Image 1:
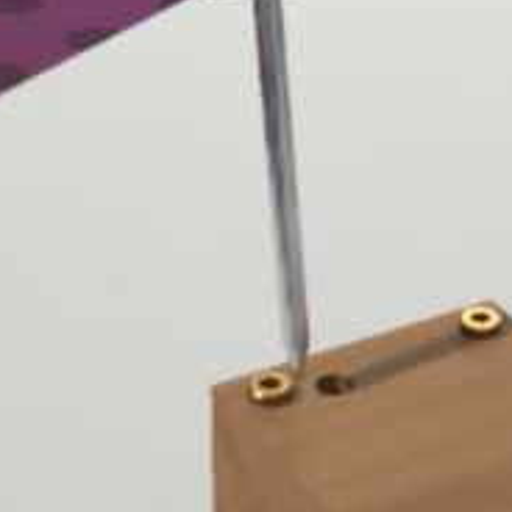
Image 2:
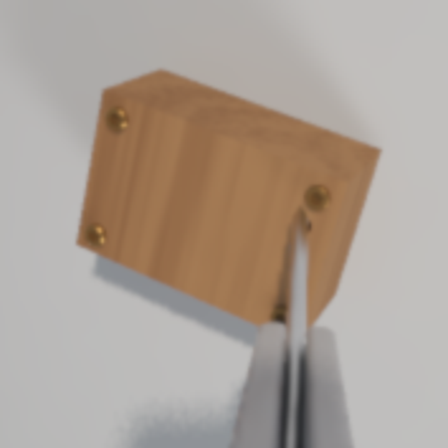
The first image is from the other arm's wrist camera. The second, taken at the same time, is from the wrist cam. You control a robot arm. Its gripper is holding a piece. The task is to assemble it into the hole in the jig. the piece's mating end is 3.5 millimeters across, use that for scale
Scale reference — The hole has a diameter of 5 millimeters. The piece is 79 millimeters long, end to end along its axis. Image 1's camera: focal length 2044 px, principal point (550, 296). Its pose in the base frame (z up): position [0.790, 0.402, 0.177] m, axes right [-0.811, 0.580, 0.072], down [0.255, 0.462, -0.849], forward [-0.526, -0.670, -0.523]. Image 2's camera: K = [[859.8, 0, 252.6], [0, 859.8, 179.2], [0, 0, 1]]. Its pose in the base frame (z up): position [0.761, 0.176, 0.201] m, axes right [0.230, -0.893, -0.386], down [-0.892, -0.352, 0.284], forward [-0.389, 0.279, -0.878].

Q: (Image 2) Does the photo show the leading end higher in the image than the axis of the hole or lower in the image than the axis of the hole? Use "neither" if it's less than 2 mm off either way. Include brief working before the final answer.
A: Leading end at (300, 206), hole at (300, 225)
Gap along the axis ≈ 2.5 mm
Pushed straight in, it lands at (304, 202)
Its miss has a component of 22.8 px toward the top of the picture
Scale that way ≈ 4.18 px/mm
Offset = 22.8 / 4.18 = 5.5 mm
So: higher

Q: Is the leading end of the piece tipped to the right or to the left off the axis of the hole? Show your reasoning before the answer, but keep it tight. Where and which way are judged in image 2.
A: Leading end at (300, 206)
50 mm back along its center line: (294, 354)
If it were straight, that would be at (201, 297)
The difference has a component of 87.0 px to the right
At about 5.52 px/mm, that's 87.0 / 5.52 = 15.8 mm
Its rear end leans asin(15.8 / 50) = 18° that way, so its leading end points to the left
So: left

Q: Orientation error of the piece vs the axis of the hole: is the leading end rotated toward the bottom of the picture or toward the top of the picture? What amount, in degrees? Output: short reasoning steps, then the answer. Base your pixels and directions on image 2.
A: Leading end at (300, 206)
50 mm back along its center line: (294, 354)
If it were straight, that would be at (201, 297)
The difference has a component of 48.7 px toward the bottom of the picture
At about 5.29 px/mm, that's 48.7 / 5.29 = 9.2 mm
Its rear end leans asin(9.2 / 50) = 11° that way, so its leading end points toward the top of the picture
So: 11° up

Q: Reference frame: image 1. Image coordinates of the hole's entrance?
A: (334, 384)

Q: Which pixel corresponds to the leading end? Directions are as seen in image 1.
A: (299, 382)

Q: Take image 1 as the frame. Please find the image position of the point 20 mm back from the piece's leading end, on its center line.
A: (286, 226)

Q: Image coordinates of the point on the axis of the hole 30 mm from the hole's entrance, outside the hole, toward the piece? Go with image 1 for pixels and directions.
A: (338, 179)

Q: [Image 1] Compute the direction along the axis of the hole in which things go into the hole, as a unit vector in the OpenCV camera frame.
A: [-0.07, 0.85, 0.52]

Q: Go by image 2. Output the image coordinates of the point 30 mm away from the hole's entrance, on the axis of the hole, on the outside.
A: (248, 275)

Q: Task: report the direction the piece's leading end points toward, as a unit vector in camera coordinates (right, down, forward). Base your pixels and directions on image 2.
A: [0.07, -0.48, 0.88]

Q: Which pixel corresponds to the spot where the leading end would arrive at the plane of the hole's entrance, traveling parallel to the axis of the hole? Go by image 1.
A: (299, 399)

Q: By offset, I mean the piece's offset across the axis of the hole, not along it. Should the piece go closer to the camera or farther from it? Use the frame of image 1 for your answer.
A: Farther

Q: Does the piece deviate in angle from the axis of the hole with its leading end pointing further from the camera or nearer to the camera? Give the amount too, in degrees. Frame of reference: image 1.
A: 21° nearer

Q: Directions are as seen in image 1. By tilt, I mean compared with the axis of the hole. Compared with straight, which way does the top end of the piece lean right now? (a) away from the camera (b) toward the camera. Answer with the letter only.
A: a
